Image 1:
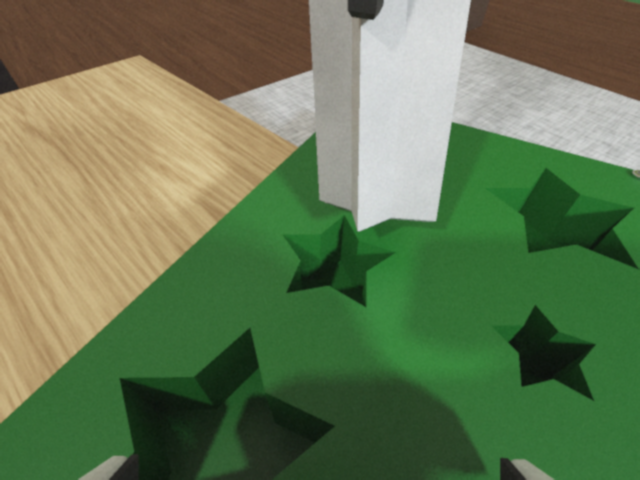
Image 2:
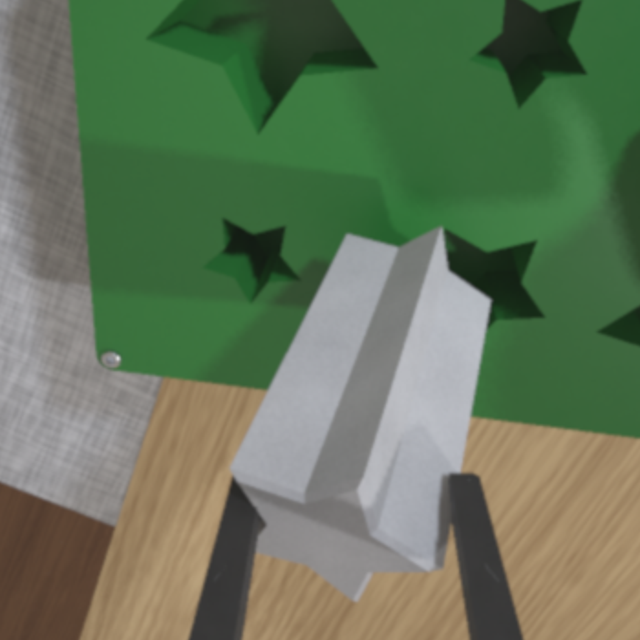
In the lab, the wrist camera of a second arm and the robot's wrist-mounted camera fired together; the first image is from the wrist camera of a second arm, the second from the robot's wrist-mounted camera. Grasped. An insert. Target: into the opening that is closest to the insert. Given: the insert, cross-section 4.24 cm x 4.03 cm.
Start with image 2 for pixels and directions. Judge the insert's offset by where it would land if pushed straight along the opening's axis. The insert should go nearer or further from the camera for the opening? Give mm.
Further, 12.0 mm.
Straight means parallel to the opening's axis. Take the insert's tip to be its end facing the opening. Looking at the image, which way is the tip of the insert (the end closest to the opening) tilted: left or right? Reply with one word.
right
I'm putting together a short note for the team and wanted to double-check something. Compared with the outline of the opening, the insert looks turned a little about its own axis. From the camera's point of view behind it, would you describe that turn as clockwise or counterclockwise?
Counterclockwise
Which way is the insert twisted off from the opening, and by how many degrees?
Counterclockwise, 21°
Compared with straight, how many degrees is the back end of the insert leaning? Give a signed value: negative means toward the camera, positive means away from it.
+7°
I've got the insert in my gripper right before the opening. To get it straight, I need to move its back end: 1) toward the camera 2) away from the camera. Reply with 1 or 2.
1
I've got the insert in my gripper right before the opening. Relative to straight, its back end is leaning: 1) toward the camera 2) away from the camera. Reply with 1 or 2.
2
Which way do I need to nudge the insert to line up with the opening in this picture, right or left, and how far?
Right, 19.1 mm
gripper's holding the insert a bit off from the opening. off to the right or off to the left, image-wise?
to the left
